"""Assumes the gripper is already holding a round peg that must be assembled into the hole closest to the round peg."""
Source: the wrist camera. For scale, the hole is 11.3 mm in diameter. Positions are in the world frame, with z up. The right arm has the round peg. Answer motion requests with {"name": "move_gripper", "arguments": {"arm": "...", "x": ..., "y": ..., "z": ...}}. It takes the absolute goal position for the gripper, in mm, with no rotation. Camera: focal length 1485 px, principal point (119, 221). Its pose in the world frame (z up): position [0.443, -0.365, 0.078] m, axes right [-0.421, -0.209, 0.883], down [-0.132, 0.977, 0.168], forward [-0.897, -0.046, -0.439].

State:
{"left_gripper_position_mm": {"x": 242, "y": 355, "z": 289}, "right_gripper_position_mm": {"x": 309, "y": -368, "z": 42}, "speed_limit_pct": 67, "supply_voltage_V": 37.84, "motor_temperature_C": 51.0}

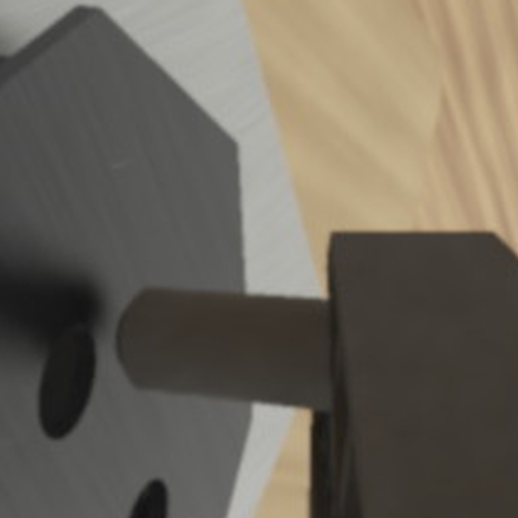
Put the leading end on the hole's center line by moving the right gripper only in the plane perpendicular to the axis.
{"name": "move_gripper", "arguments": {"arm": "right", "x": 316, "y": -363, "z": 42}}
